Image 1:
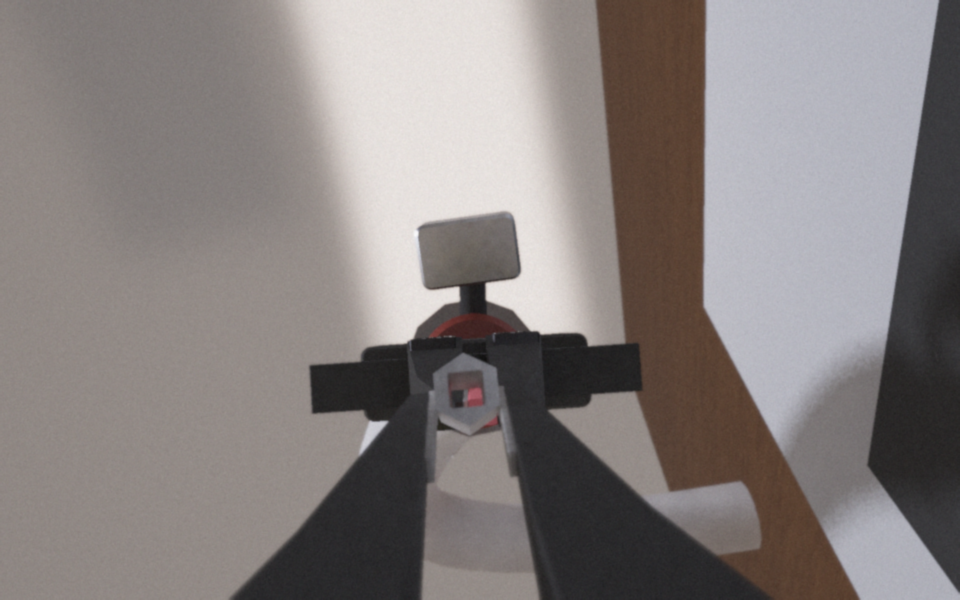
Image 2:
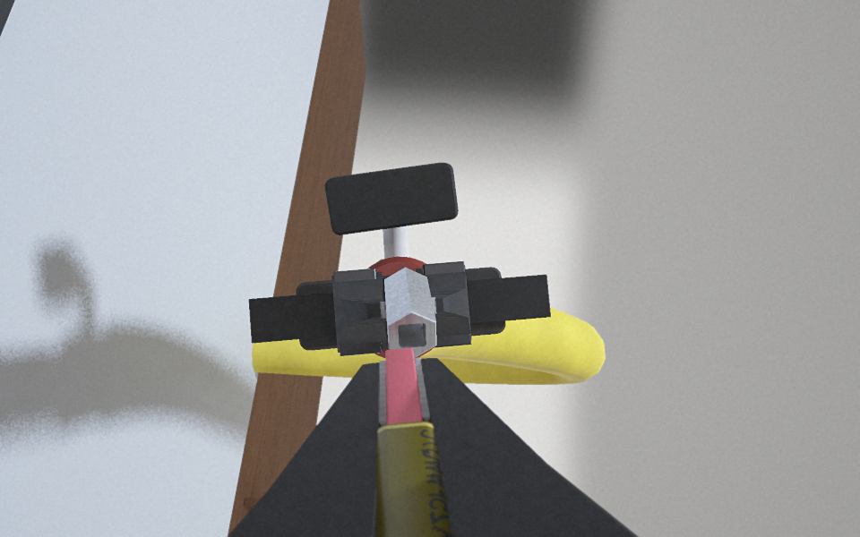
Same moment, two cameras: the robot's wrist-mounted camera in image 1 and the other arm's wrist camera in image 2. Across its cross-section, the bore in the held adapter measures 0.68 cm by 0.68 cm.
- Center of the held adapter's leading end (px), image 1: (467, 404)
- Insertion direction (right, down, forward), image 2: [0.08, 0.23, -0.97]
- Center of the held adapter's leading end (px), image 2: (412, 335)
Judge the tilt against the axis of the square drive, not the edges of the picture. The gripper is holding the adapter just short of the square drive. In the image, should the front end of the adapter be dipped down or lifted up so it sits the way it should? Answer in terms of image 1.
up
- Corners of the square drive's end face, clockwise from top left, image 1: (468, 399), (495, 397), (497, 424), (470, 426)
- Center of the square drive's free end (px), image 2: (400, 361)
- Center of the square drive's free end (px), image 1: (482, 411)
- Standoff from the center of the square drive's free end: 9 mm
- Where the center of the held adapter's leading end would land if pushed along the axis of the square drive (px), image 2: (414, 348)
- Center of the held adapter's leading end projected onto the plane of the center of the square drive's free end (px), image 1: (467, 400)
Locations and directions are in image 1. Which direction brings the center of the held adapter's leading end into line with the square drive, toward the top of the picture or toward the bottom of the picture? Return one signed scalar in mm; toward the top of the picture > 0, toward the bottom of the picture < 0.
-3
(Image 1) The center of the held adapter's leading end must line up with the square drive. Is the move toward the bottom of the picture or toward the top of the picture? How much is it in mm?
3 mm down
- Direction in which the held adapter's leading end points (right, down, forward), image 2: [0.10, 0.44, -0.89]
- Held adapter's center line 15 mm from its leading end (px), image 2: (408, 305)
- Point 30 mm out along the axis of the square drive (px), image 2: (396, 321)
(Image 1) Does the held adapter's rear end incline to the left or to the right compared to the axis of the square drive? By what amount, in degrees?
0°
